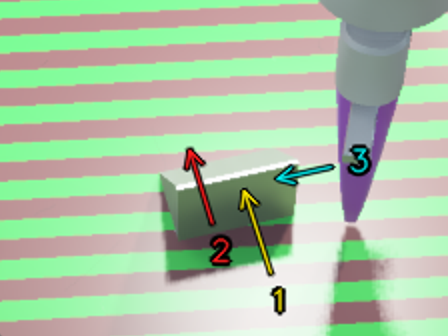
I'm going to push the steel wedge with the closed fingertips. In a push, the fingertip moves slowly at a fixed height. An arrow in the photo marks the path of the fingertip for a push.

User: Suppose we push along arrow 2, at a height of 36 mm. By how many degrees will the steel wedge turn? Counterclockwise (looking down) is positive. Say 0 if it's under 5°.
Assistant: -43
